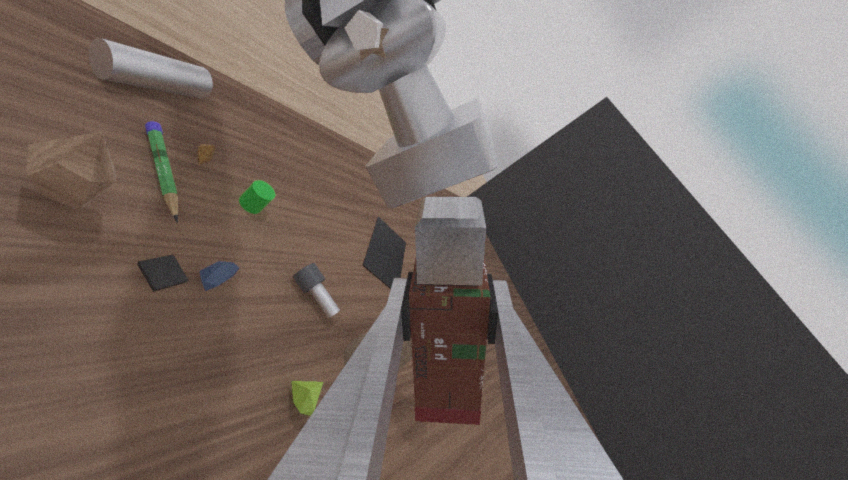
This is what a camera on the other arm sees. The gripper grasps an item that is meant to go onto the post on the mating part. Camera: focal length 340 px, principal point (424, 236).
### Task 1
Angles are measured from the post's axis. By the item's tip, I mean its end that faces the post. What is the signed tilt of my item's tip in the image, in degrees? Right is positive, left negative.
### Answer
23°
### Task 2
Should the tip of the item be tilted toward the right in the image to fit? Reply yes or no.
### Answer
no
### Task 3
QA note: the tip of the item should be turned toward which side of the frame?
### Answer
Left
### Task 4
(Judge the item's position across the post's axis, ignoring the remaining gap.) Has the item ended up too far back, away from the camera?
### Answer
No
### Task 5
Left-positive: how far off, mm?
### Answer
2.1 mm
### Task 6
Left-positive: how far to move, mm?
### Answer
-2.1 mm
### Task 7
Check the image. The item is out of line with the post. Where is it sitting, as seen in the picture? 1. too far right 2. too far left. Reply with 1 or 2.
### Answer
2
